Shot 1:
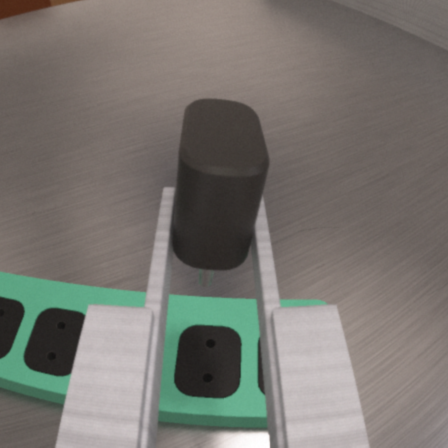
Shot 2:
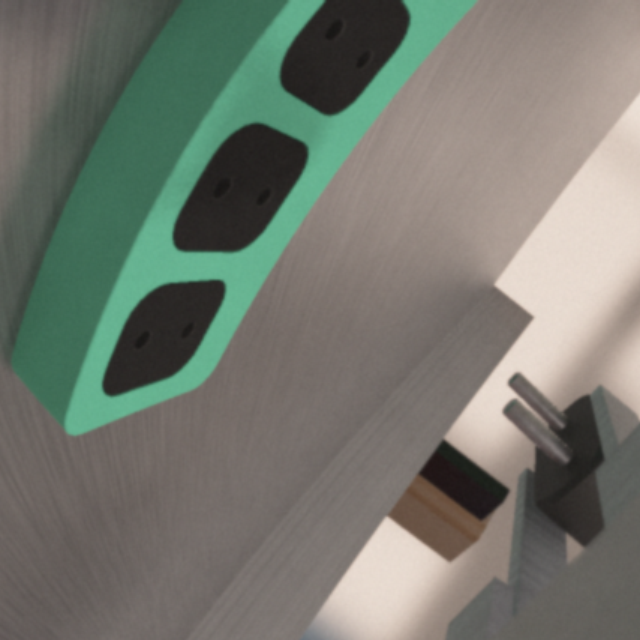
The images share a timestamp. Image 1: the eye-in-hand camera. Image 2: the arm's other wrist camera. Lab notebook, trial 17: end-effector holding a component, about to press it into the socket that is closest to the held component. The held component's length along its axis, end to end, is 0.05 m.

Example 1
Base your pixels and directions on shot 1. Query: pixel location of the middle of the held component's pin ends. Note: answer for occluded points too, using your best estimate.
(204, 261)
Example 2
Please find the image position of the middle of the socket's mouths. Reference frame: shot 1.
(208, 360)
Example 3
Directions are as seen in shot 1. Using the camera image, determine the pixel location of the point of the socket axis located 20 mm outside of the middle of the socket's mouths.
(208, 343)
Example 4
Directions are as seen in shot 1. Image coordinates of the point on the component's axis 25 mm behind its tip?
(212, 204)
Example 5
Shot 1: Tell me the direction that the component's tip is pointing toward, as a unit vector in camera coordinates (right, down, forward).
[-0.11, 0.84, 0.52]
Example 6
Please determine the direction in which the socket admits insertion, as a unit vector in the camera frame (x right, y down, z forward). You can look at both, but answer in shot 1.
[0.01, 0.79, 0.61]
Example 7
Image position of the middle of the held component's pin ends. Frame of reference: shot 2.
(510, 389)
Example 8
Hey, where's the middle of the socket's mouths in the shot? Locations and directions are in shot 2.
(245, 193)
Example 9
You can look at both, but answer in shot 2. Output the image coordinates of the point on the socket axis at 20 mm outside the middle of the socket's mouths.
(306, 241)
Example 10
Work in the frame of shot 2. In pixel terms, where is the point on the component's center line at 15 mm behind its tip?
(558, 435)
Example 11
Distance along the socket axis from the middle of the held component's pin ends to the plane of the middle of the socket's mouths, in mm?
75.1 mm
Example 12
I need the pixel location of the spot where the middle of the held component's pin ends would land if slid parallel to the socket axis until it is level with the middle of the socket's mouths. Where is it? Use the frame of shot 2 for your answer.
(258, 193)
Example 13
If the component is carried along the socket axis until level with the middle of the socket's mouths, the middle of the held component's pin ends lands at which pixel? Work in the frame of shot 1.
(207, 350)
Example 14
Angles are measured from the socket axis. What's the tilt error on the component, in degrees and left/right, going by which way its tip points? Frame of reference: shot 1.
7° left
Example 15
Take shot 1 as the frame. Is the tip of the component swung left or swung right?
It's swung left.
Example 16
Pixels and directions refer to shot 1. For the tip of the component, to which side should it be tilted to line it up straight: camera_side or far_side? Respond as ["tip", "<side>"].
["tip", "far_side"]
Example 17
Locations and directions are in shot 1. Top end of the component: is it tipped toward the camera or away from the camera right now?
away
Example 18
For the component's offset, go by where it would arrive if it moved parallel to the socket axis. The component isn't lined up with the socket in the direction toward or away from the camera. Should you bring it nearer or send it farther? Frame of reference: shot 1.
Nearer
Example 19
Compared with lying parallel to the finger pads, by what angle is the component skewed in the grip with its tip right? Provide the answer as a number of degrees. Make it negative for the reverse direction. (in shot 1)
-6
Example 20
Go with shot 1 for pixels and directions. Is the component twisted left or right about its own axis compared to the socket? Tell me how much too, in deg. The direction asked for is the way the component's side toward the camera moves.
4° right
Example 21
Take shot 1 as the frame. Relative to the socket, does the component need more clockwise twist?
Yes.
